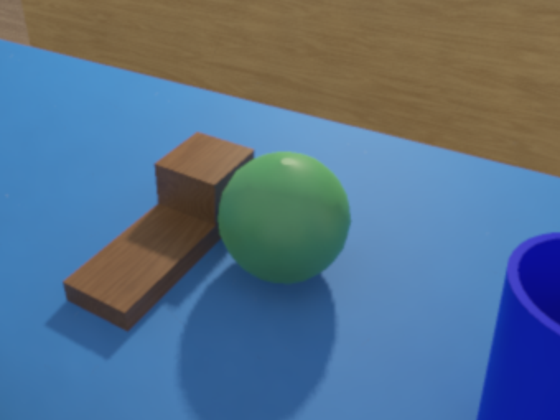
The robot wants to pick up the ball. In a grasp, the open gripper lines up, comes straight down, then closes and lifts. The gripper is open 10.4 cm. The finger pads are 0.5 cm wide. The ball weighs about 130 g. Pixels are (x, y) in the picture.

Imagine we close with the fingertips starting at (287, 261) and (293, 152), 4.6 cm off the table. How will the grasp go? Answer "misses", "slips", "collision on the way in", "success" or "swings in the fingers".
success
